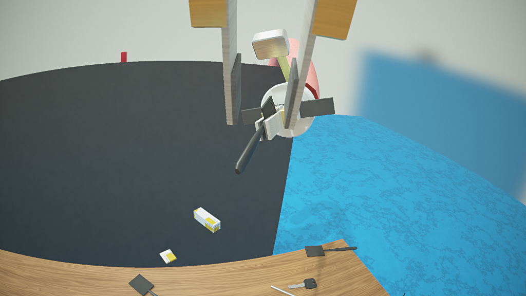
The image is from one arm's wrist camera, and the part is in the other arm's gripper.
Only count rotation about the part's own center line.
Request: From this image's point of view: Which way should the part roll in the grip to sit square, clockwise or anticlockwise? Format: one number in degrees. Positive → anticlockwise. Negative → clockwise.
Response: -3

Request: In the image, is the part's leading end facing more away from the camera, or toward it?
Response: toward
